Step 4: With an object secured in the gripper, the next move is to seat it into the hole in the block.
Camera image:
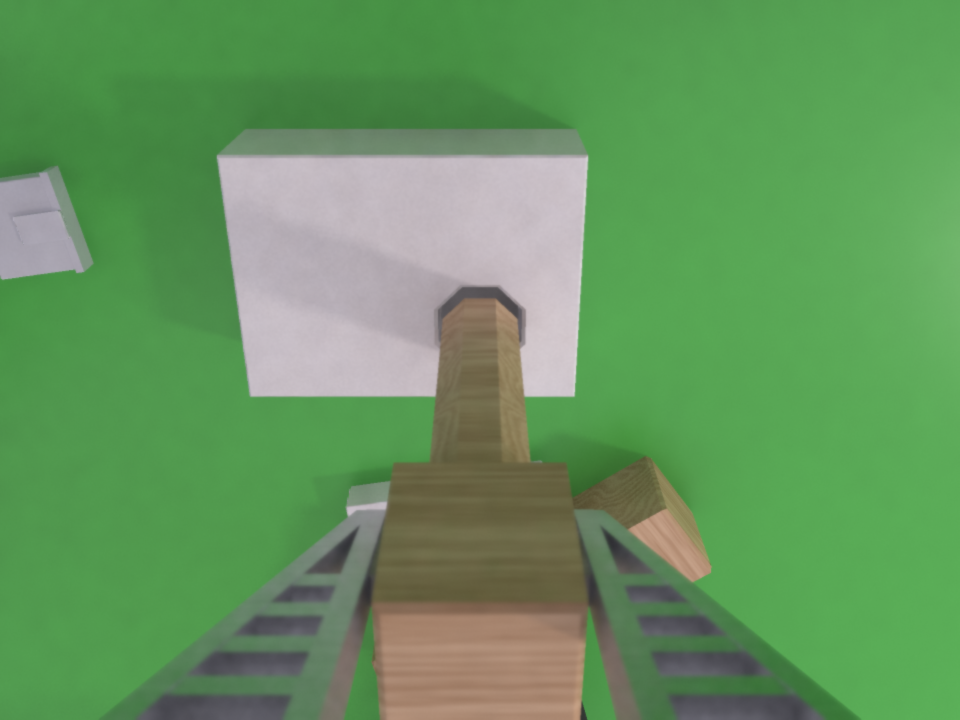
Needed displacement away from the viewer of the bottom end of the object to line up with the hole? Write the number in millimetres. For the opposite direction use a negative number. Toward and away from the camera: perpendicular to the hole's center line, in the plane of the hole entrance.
0.0
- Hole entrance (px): (479, 327)
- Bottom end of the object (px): (479, 332)
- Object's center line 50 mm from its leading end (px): (479, 451)
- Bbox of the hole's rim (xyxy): [437, 288, 522, 364]
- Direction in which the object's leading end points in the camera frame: [0.00, -0.45, 0.89]
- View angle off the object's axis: 25.2 degrees
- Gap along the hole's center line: 2.9 mm
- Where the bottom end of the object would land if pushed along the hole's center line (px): (479, 327)
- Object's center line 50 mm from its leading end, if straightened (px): (479, 451)
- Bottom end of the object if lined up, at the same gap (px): (479, 332)
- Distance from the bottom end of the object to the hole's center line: 0.0 mm
